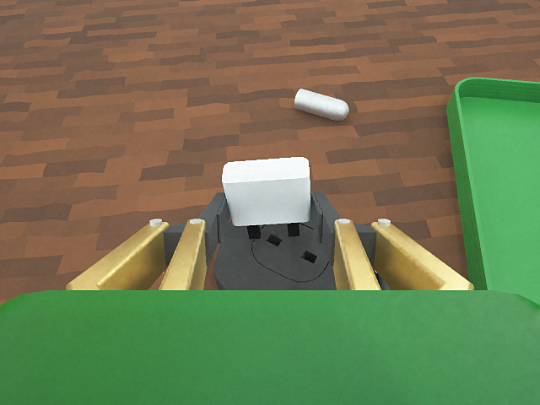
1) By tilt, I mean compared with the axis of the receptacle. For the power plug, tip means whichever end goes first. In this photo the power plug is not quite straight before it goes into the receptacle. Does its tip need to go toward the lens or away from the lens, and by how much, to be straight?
Away from the lens, 7.3°

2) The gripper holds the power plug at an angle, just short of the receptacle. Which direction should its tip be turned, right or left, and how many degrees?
Left, 3.8 degrees

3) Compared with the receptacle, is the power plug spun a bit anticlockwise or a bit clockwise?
anticlockwise

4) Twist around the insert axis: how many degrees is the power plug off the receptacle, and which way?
30.0°, counterclockwise

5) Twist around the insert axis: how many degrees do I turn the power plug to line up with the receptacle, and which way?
30.0°, clockwise

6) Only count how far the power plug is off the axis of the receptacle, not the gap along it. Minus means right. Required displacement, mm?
-9.5 mm

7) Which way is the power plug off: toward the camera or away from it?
Away from the camera, 6.9 mm.

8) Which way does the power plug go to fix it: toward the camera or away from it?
Toward the camera, 6.9 mm.
